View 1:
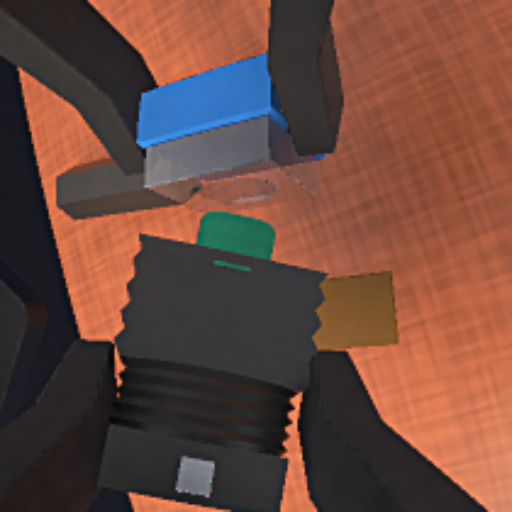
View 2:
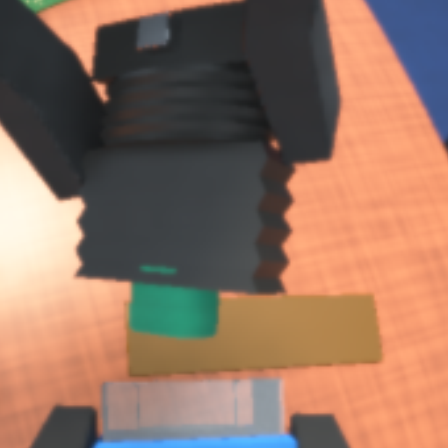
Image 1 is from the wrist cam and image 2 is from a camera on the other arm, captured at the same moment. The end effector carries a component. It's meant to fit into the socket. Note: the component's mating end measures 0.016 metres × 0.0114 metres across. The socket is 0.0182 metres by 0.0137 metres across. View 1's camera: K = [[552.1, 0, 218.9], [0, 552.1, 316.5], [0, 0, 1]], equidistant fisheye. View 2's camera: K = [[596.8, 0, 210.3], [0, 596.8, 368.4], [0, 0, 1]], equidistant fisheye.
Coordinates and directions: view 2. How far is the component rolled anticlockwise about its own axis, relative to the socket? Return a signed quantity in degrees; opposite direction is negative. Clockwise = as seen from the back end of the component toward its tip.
-37.3
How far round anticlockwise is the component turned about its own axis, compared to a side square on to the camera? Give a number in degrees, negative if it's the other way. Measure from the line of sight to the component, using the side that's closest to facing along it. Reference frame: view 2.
-32.8
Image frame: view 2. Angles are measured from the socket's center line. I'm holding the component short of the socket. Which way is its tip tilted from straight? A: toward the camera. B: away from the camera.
B
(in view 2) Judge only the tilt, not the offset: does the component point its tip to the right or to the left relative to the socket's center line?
Left
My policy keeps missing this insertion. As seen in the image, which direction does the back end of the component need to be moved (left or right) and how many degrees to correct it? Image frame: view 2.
Left, 4.8 degrees
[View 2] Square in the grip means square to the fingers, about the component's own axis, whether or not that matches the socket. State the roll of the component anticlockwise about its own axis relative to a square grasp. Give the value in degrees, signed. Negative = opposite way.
-5.0
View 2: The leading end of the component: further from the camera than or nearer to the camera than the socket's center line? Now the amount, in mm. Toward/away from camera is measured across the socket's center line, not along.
3 mm nearer
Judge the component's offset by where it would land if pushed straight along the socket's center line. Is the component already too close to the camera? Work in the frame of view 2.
Yes
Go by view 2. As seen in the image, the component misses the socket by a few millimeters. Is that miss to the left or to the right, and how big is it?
To the left, 2 mm
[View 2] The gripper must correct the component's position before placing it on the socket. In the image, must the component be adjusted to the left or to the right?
To the right
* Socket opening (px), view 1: [234, 192]
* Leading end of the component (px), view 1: [238, 226]
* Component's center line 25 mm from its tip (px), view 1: [216, 340]
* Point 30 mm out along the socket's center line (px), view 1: [234, 328]
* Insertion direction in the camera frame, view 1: [0.01, -0.99, 0.11]
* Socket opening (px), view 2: [186, 380]
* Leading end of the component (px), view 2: [172, 332]
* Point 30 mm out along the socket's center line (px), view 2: [182, 221]
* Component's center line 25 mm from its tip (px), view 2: [181, 192]
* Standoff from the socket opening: 9 mm
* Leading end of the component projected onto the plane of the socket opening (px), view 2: [173, 381]
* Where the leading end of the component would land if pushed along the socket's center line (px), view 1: [237, 186]
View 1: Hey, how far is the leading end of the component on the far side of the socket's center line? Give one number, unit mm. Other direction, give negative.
-3
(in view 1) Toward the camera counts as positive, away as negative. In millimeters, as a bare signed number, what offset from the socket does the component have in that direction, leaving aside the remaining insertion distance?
3
